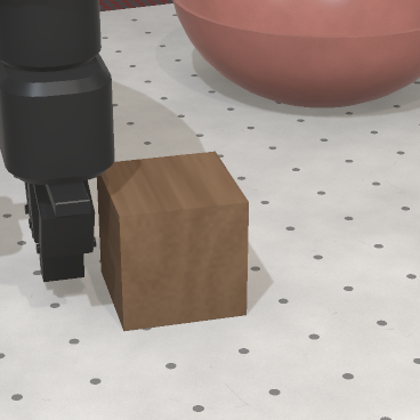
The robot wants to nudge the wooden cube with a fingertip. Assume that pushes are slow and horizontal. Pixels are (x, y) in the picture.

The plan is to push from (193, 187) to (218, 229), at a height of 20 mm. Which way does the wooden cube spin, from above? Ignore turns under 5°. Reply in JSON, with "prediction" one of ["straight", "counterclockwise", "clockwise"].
{"prediction": "clockwise"}
